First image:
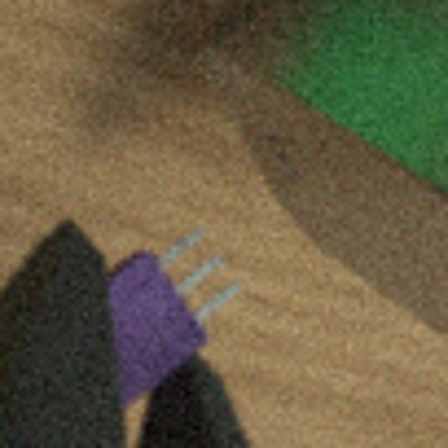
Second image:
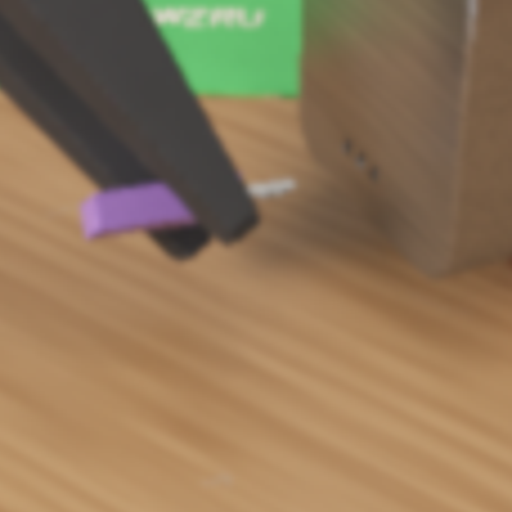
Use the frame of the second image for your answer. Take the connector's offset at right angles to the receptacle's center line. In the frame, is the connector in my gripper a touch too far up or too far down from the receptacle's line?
down
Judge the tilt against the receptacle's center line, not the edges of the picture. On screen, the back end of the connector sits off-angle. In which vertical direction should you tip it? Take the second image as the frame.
Down
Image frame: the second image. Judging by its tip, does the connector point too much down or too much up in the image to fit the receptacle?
down
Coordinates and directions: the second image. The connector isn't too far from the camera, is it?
No, it isn't.
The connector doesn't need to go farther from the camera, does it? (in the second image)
Yes, it does.
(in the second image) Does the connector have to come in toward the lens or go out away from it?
out
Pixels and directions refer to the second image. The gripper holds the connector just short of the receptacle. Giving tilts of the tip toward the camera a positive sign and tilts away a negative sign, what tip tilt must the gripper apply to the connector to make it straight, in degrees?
-10°
